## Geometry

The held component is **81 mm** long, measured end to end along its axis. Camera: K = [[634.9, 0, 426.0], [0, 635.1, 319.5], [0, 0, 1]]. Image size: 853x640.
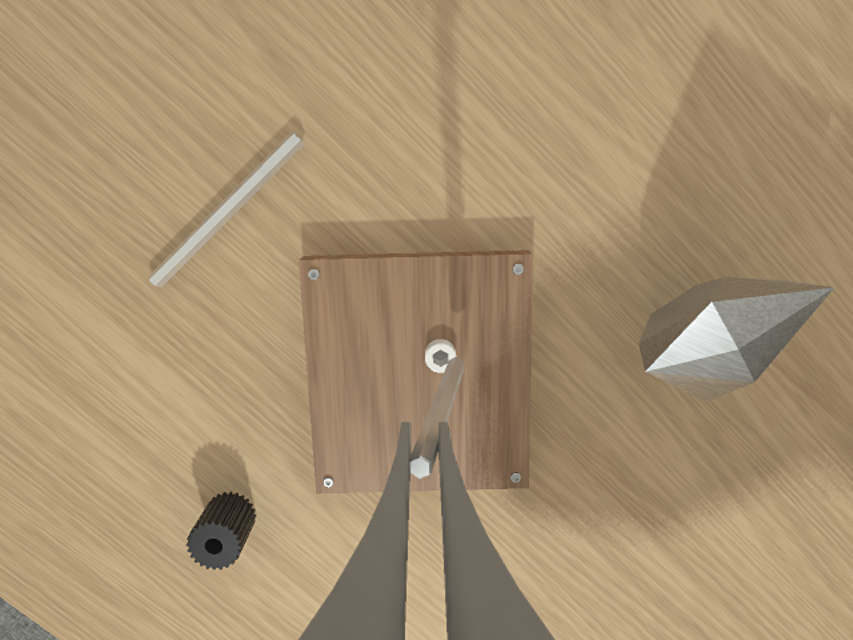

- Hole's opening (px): (440,358)
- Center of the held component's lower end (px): (456,364)
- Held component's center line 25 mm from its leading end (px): (448,388)
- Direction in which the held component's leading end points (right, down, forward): [0.16, -0.25, 0.96]
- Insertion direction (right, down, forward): [0.00, -0.25, 0.97]
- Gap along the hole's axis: 10.2 mm
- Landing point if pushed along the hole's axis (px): (455,355)
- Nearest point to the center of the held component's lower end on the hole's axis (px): (441,366)
